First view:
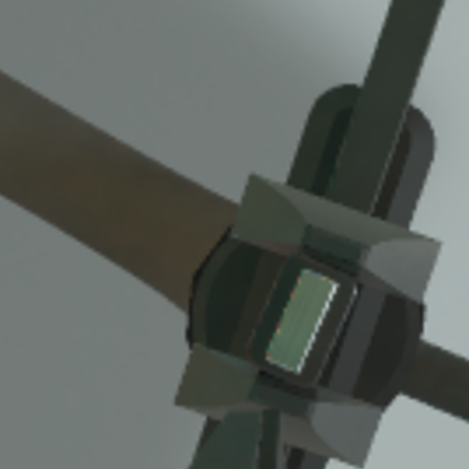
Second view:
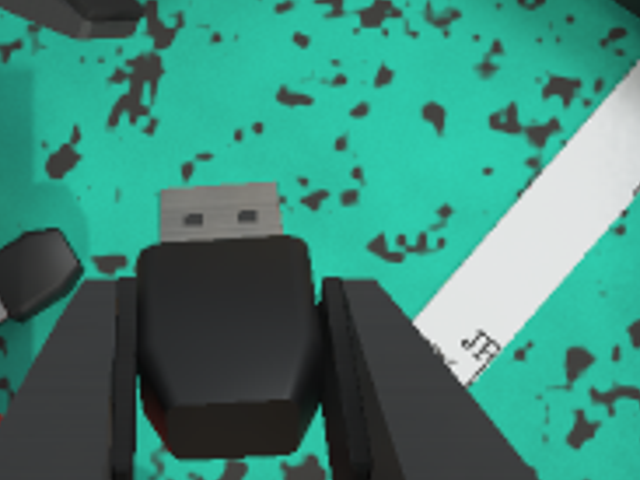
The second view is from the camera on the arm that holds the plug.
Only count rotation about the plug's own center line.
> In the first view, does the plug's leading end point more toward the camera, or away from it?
Toward
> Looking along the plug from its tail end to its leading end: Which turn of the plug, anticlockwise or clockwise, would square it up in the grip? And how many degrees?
Clockwise, 5°
